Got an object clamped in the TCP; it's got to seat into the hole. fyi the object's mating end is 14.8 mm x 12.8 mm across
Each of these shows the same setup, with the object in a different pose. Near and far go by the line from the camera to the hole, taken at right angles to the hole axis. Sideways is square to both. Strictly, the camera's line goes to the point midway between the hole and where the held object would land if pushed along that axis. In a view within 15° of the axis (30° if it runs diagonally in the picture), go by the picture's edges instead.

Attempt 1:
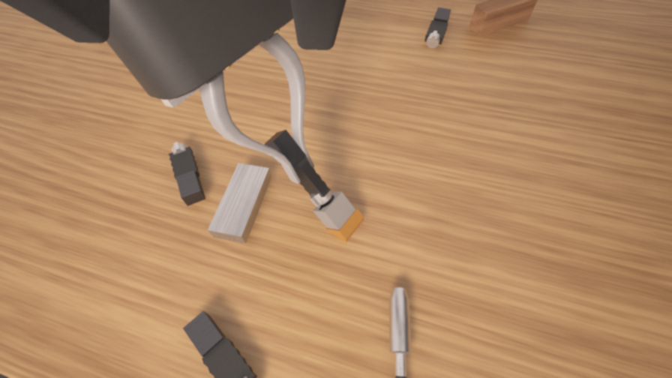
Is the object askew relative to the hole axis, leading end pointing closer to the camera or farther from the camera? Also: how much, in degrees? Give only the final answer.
0 degrees

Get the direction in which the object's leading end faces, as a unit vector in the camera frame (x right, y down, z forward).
[0.57, 0.73, 0.38]

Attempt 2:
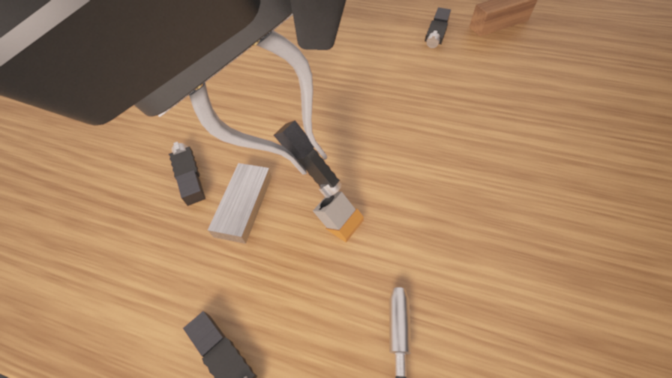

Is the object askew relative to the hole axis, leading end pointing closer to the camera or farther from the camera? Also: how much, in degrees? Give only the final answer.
0 degrees

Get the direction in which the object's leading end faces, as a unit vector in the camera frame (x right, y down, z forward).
[0.58, 0.72, 0.38]

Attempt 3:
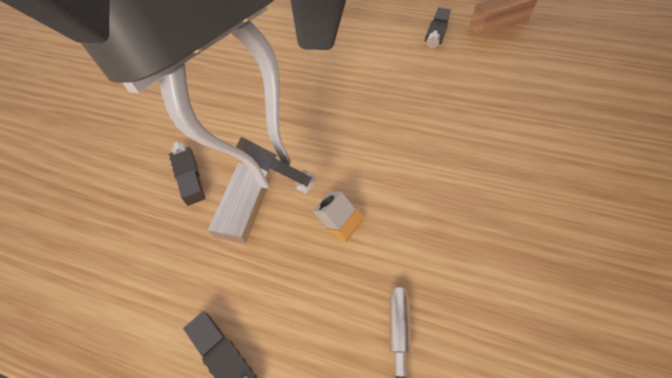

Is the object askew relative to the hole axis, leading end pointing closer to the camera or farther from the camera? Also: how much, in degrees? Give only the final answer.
12 degrees farther

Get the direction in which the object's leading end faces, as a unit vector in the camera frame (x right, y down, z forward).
[0.75, 0.39, 0.54]

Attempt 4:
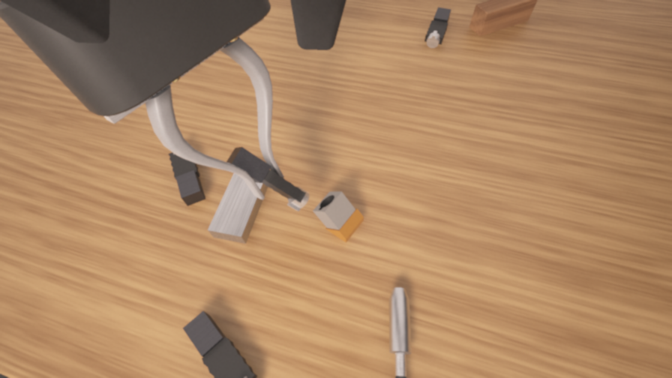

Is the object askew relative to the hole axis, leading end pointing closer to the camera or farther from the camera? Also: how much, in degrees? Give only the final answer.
6 degrees farther

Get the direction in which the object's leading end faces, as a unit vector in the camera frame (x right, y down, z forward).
[0.72, 0.50, 0.48]

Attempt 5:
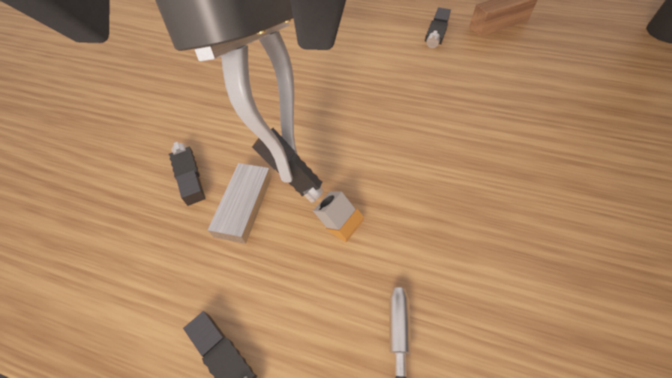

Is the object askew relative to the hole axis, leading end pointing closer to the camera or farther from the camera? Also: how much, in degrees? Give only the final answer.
2 degrees farther

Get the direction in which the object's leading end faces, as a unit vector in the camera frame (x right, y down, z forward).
[0.61, 0.67, 0.41]

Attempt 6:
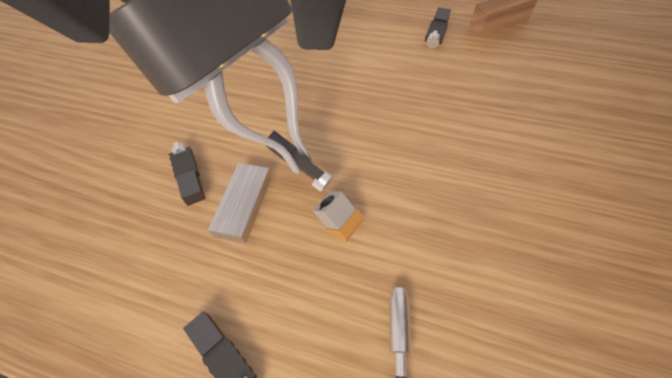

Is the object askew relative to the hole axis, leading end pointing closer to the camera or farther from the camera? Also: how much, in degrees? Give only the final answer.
32 degrees closer

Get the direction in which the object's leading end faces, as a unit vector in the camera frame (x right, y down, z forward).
[0.78, 0.60, -0.16]

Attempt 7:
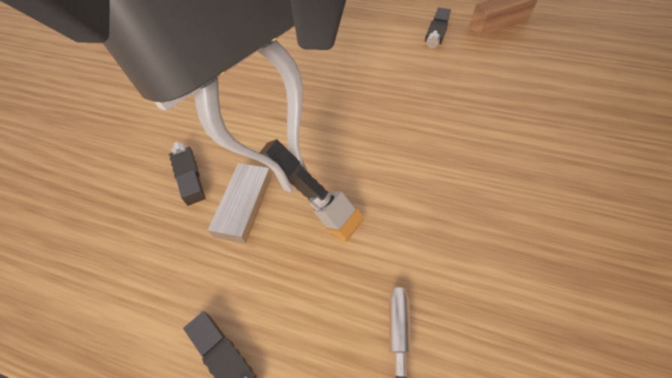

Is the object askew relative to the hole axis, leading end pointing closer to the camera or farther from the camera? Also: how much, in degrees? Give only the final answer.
3 degrees farther

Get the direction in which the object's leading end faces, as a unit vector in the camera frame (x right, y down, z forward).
[0.65, 0.63, 0.43]

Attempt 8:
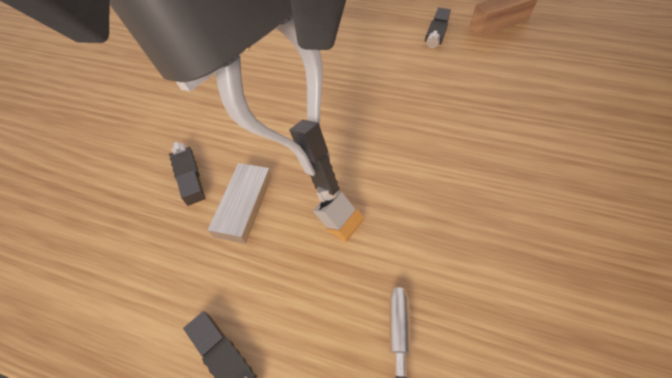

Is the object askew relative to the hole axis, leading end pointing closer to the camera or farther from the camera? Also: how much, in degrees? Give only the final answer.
17 degrees farther

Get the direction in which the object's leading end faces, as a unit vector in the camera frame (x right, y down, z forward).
[0.27, 0.74, 0.61]
